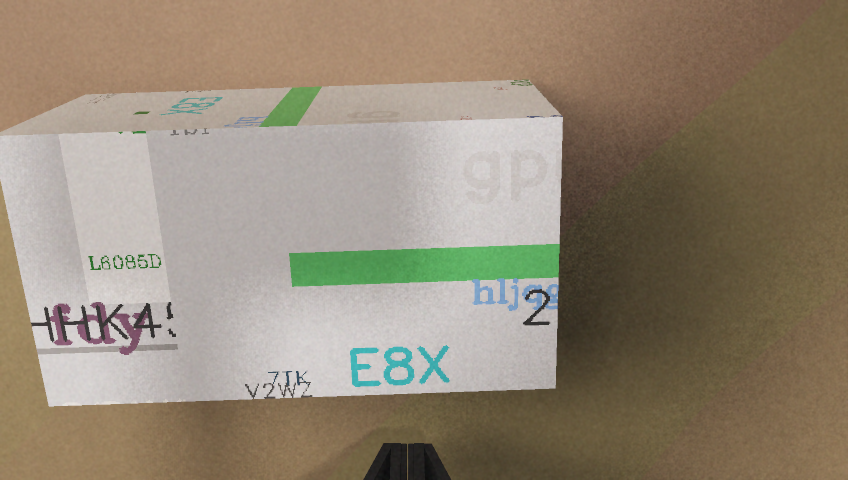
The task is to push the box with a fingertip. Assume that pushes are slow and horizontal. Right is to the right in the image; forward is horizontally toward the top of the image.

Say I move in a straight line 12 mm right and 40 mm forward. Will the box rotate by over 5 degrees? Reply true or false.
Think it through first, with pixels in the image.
The push goes from (407, 459) to (472, 263).
In the image, it goes mostly up.
The center of mass is at (305, 231). Projected to the push's height, it's at (308, 222).
The push's line passes right of the center of mass.
Pushing up, right of the center of mass, turns it counterclockwise.
Answer: true
